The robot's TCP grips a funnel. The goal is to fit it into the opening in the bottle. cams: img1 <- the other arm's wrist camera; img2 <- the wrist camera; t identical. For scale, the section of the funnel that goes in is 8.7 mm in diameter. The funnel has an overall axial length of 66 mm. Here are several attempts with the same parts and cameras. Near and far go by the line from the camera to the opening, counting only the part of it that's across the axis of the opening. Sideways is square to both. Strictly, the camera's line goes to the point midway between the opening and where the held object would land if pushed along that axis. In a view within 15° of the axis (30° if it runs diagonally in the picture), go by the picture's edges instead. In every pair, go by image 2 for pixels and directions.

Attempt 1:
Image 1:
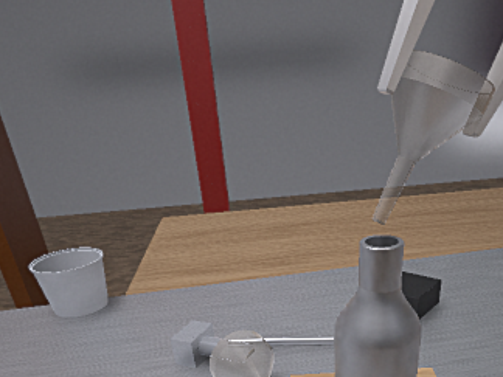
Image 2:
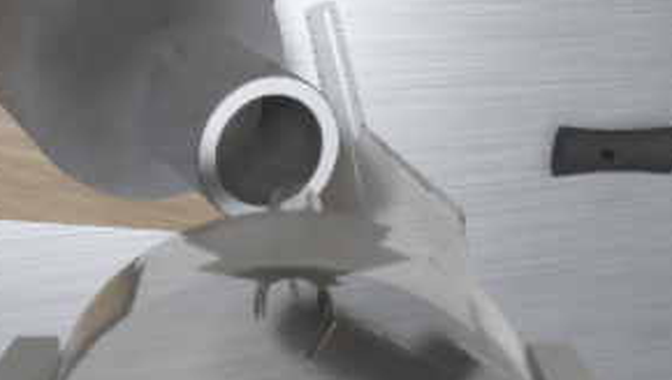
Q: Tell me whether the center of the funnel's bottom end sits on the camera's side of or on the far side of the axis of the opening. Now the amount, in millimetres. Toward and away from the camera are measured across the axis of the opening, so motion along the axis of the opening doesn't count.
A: far side, 3.4 mm

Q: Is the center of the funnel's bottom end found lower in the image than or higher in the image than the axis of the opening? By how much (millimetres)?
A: lower, 4.0 mm

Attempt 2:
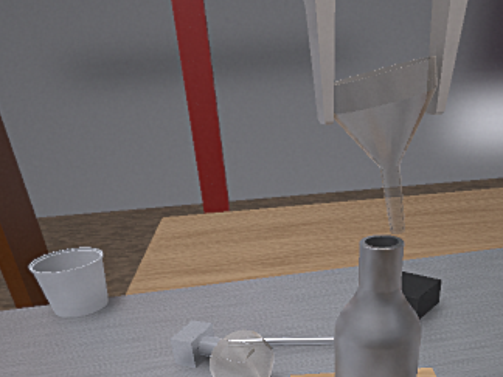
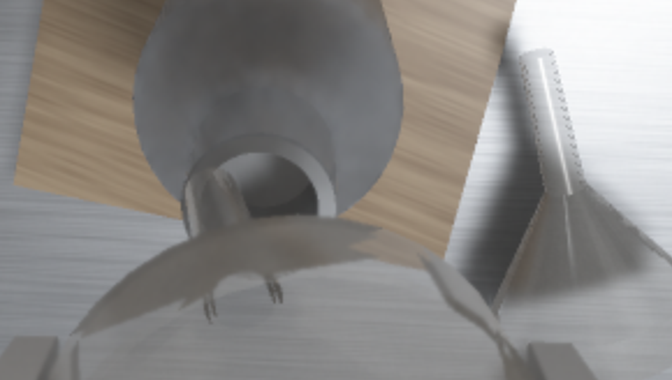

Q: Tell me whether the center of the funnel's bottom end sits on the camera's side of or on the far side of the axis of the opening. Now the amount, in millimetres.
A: camera's side, 3.4 mm

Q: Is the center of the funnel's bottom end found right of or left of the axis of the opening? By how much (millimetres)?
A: left, 6.5 mm
